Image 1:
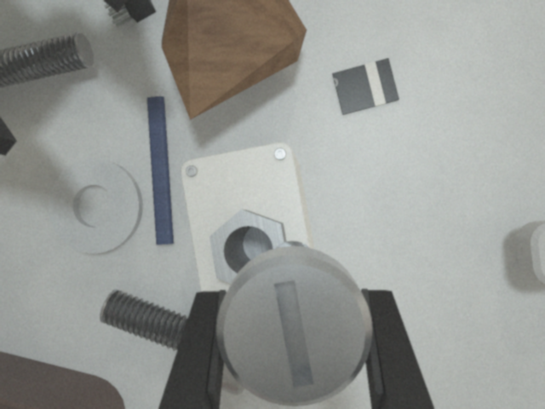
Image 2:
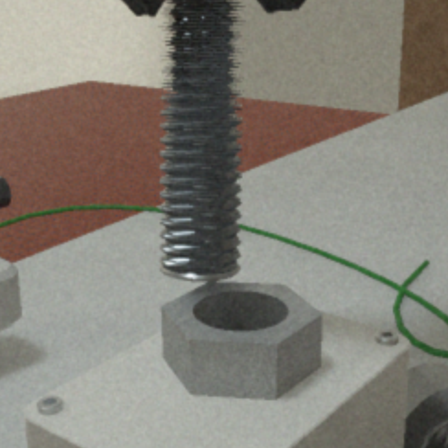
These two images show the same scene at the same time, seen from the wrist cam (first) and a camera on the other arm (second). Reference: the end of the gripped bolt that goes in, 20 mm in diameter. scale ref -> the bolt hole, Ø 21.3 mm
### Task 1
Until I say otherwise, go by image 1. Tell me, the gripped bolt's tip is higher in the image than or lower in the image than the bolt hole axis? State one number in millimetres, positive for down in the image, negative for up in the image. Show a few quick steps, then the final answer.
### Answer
Tip at (292, 263), bolt hole at (248, 251)
Gap along the axis ≈ 2.3 mm
Pushed straight in, it lands at (293, 262)
Its miss has a component of 11.4 px down in the image
Scale that way ≈ 2.38 px/mm
Offset = 11.4 / 2.38 = 4.8 mm
So: 4.8
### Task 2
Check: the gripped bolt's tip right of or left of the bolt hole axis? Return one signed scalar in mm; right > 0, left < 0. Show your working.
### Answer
Tip at (292, 263), bolt hole at (248, 251)
Gap along the axis ≈ 2.3 mm
Pushed straight in, it lands at (293, 262)
Its miss has a component of 45.0 px right
Scale that way ≈ 2.36 px/mm
Offset = 45.0 / 2.36 = 19.1 mm
So: 19.1
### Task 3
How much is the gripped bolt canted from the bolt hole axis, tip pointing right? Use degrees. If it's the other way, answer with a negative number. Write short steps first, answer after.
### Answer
Tip at (292, 263)
50 mm back along its center line: (293, 295)
If it were straight, that would be at (282, 279)
The difference has a component of 11.3 px right
At about 3.2 px/mm, that's 11.3 / 3.2 = 3.5 mm
Its tail end leans asin(3.5 / 50) = 4° that way, so its tip points left
So: -4
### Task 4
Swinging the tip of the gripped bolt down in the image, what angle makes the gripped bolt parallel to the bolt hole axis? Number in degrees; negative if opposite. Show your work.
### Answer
Tip at (292, 263)
50 mm back along its center line: (293, 295)
If it were straight, that would be at (282, 279)
The difference has a component of 15.8 px down in the image
At about 3.22 px/mm, that's 15.8 / 3.22 = 4.9 mm
Its tail end leans asin(4.9 / 50) = 6° that way, so its tip points up in the image
So: 6
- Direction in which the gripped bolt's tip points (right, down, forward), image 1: [0.04, -0.09, 1.00]
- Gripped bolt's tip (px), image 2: (199, 271)
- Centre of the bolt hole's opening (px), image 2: (240, 309)
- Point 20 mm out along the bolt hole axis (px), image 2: (240, 224)
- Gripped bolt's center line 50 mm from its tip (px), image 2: (201, 59)
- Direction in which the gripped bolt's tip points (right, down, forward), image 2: [-0.01, 0.98, 0.20]
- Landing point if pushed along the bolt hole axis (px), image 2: (199, 280)
